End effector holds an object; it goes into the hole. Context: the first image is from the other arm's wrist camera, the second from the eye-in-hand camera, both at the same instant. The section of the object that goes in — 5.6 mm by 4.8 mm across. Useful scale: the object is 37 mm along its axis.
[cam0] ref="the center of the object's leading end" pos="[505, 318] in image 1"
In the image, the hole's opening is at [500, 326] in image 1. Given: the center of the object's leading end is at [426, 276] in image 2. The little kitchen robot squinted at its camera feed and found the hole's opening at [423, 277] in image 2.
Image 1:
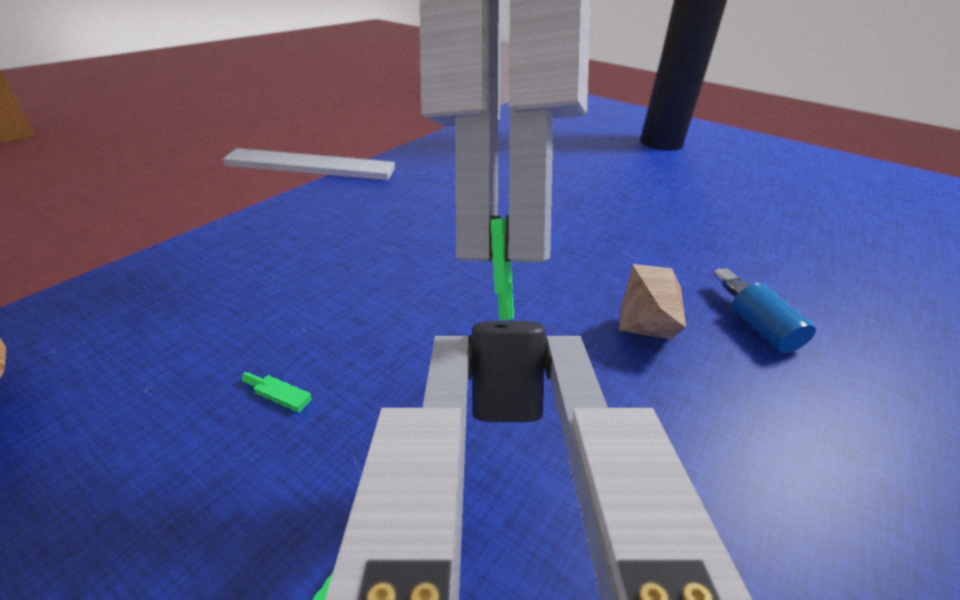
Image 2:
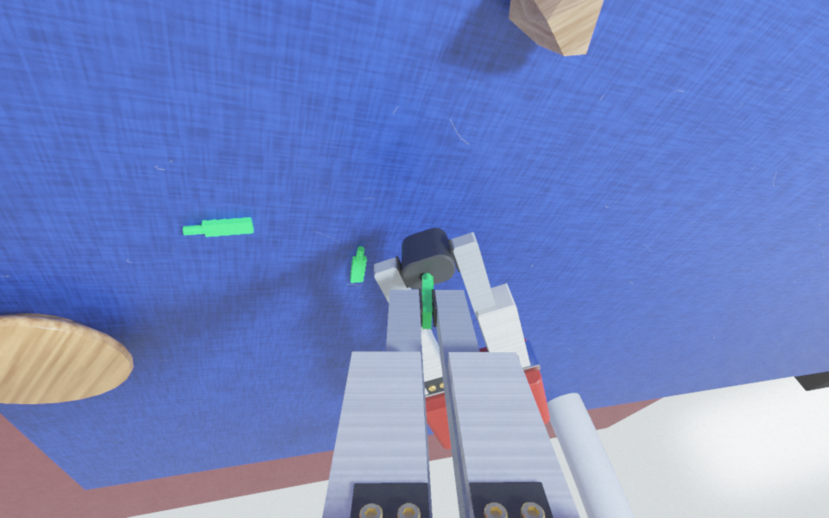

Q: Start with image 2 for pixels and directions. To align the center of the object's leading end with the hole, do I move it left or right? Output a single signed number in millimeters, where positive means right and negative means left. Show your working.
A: Tip at [426, 276], hole at [423, 277]
Gap along the axis ≈ 2.6 mm
Pushed straight in, it lands at [426, 274]
Its miss has a component of 3.0 px right
Scale that way ≈ 1.93 px/mm
Offset = 3.0 / 1.93 = 1.6 mm
Answer: -1.6
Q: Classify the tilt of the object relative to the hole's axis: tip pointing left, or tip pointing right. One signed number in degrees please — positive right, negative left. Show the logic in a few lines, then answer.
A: Tip at [426, 276]
30 mm back along its center line: [426, 311]
If it were straight, that would be at [430, 310]
The difference has a component of 4.0 px left
At about 2.23 px/mm, that's 4.0 / 2.23 = 1.8 mm
Its rear end leans asin(1.8 / 30) = 3° that way, so its tip points right
Answer: 3
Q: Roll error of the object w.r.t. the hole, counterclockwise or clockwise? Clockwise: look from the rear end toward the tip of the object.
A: Clockwise
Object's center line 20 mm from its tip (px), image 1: [502, 266]
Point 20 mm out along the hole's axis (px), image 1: [500, 273]
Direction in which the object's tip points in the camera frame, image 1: [0.06, 0.98, 0.18]
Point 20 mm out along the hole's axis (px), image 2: [426, 298]
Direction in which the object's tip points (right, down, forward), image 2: [0.02, -0.47, 0.88]
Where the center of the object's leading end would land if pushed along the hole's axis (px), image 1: [505, 325]
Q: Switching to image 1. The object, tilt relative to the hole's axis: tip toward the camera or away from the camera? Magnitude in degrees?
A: 0°
